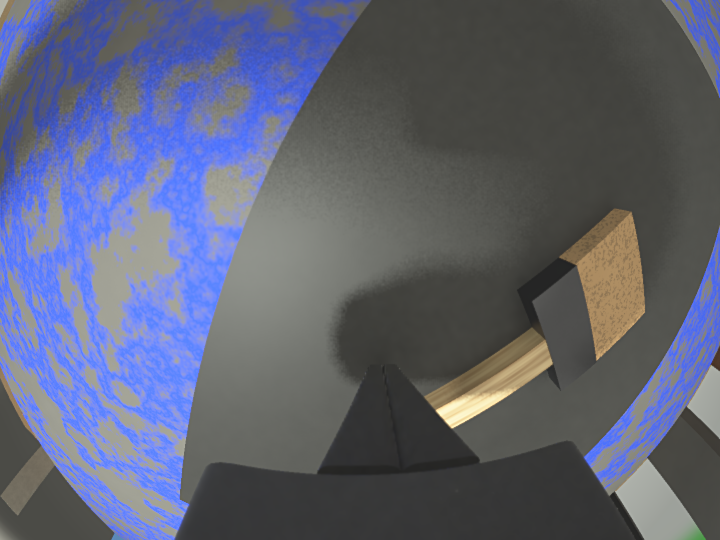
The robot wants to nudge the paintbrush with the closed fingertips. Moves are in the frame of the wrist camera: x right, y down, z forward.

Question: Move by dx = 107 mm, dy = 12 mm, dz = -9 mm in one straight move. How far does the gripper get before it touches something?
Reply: About 34 mm
